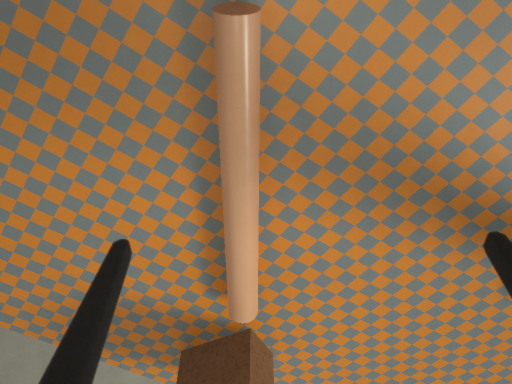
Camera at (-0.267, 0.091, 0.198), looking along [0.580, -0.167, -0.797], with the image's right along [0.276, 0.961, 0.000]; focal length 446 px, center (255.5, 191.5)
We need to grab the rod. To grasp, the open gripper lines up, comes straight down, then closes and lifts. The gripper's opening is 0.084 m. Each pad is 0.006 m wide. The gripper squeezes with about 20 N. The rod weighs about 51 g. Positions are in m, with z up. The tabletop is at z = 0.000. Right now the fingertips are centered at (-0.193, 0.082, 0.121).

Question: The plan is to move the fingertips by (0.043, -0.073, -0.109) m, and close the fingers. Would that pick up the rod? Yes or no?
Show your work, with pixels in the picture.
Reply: Open fingertips: (84, 184) and (246, 181)
Their height above the table: 0.012 m
Way in: a finger hits the rod at (247, 185).
Answer: No
